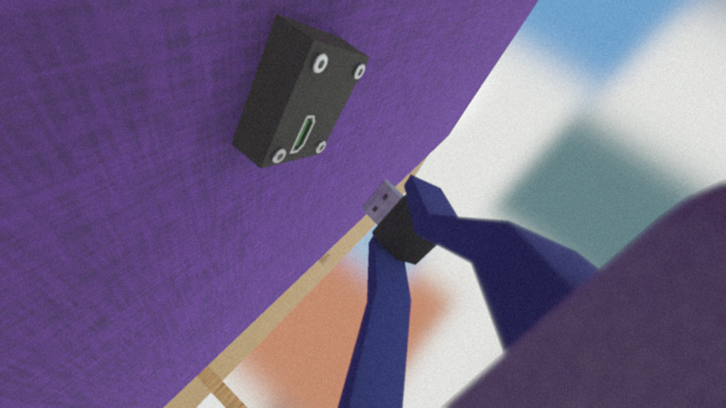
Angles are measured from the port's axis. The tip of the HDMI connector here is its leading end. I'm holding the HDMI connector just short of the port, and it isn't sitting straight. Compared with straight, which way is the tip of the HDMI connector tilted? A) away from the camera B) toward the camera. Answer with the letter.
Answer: A

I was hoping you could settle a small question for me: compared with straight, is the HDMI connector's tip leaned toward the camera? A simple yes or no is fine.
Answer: No

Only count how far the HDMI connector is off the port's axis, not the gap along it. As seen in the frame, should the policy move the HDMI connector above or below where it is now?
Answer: Above

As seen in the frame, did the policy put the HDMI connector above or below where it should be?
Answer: Below

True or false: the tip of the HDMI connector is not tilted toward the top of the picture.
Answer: False
